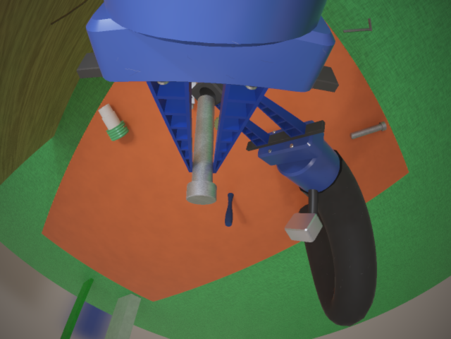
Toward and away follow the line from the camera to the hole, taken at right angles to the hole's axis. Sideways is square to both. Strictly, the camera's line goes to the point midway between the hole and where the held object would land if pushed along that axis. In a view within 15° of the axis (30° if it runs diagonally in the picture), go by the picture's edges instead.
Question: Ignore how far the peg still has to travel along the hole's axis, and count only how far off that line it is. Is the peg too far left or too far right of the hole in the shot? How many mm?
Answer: Right, 1.9 mm
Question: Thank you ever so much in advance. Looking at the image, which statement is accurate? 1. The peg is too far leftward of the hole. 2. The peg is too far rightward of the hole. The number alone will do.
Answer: 2
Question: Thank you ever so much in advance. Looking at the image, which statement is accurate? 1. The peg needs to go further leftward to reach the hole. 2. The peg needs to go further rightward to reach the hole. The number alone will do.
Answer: 1
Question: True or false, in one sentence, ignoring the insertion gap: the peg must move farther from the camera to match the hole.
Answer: False, it must not move farther from the camera.
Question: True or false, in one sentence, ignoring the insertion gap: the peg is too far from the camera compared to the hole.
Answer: True, it is too far from the camera.
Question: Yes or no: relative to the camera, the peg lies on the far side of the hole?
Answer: Yes
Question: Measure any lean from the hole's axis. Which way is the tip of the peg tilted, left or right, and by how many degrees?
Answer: Left, 27 degrees
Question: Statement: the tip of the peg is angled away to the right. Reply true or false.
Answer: false
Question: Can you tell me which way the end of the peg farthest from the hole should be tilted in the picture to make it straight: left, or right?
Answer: Left
